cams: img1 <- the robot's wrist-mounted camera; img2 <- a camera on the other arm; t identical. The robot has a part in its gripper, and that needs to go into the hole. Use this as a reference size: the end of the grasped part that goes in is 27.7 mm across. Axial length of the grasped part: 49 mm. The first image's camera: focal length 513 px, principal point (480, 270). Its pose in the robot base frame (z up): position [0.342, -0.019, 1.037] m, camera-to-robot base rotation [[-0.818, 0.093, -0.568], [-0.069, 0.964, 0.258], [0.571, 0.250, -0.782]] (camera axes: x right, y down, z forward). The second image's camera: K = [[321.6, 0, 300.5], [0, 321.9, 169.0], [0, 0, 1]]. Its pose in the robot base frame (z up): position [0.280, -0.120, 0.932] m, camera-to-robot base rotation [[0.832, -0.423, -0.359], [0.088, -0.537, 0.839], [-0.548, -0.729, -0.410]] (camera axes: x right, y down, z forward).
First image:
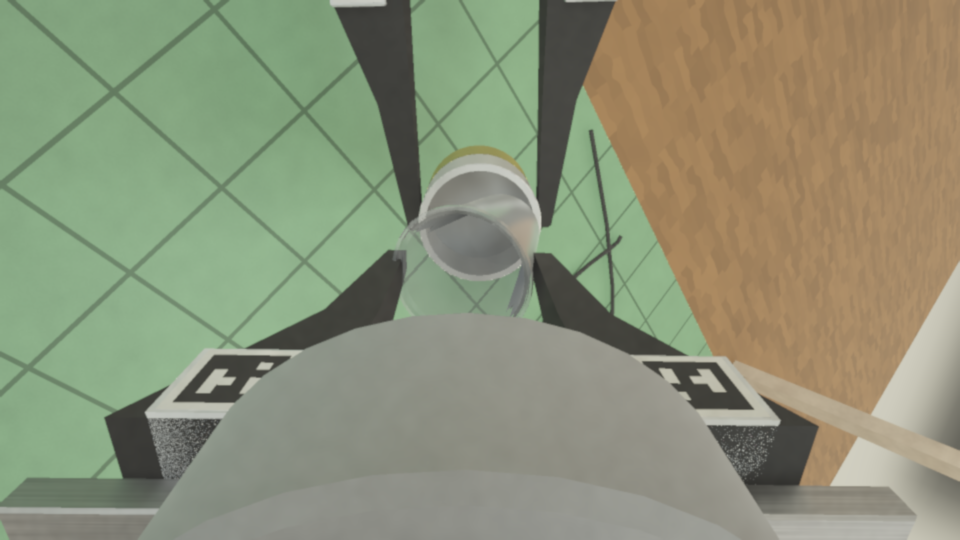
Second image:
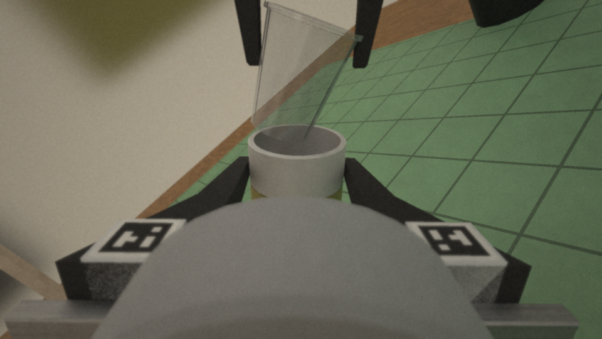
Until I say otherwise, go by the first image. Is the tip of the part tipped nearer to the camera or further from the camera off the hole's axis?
further
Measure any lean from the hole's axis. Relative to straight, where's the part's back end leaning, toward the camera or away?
It's leaning toward the camera.
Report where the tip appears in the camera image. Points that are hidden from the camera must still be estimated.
(502, 231)
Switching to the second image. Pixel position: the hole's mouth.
(297, 138)
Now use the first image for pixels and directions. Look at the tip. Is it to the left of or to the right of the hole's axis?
right
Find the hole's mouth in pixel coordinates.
(479, 225)
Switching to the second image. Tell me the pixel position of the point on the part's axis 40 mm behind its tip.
(307, 41)
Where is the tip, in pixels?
(280, 128)
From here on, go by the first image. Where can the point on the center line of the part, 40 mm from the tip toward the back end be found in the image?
(469, 267)
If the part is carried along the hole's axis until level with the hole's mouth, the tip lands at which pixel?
(501, 227)
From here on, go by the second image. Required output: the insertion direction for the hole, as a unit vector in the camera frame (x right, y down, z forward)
[-0.02, 0.90, 0.43]
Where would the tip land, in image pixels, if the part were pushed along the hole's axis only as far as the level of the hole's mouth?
(280, 137)
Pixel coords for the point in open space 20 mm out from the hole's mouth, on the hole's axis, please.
(297, 96)
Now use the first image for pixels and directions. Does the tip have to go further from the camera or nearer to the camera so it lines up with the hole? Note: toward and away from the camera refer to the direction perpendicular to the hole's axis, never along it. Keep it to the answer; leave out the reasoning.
nearer
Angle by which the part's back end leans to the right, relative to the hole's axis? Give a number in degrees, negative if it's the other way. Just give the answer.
-17
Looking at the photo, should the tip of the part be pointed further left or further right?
It should be pointed further left.
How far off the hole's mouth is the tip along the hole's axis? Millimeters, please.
5 mm
